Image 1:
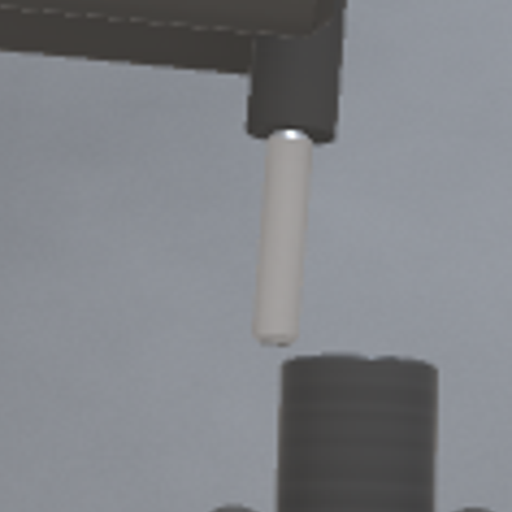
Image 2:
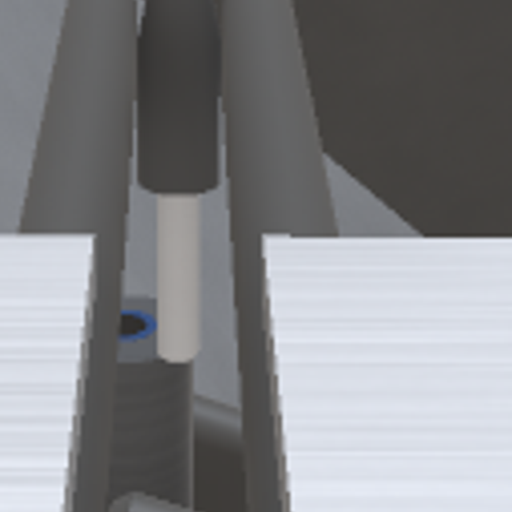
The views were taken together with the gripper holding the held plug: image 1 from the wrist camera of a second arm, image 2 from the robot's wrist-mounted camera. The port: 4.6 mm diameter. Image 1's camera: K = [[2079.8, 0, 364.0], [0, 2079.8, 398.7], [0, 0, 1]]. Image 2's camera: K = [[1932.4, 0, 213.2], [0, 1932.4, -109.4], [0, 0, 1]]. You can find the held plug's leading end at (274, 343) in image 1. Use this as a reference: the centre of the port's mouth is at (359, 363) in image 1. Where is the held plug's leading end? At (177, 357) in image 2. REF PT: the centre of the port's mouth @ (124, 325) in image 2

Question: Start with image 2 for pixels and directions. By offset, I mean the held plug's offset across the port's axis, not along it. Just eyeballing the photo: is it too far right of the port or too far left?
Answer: It's too far right.
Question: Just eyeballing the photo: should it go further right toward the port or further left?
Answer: It should go further left.
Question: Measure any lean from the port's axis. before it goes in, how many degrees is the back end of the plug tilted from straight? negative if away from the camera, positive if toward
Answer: -2°
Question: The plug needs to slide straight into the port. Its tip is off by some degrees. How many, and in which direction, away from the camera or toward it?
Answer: 2 degrees, toward the camera.
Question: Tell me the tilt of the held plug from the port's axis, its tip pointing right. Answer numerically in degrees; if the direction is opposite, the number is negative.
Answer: -1
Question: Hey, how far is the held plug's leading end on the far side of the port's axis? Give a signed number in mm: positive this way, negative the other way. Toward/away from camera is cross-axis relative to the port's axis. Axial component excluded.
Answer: -8.0
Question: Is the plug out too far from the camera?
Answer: No
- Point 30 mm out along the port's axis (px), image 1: (369, 28)
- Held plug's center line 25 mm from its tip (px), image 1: (297, 54)
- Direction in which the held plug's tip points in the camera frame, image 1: [-0.07, 0.99, -0.10]
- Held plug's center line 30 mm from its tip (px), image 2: (179, 59)
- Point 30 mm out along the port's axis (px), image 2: (120, 43)
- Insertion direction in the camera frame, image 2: [0.00, 0.97, 0.26]
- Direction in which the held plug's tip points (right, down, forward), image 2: [-0.01, 0.98, 0.22]
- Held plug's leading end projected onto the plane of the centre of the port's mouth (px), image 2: (177, 363)
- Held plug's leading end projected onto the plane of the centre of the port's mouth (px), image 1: (274, 352)
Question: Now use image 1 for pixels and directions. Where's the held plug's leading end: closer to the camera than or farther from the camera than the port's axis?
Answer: Closer
